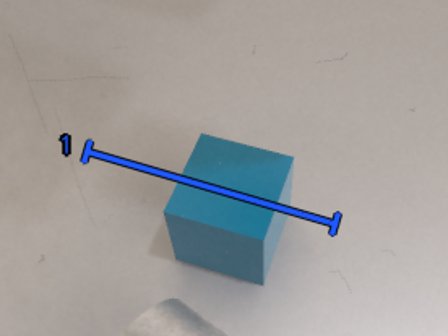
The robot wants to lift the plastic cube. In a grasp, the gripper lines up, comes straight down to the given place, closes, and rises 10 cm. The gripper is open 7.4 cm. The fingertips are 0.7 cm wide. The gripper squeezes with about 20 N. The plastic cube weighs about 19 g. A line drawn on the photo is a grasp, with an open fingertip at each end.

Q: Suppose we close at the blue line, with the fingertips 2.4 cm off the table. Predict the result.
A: It's held firmly, and lifts cleanly.
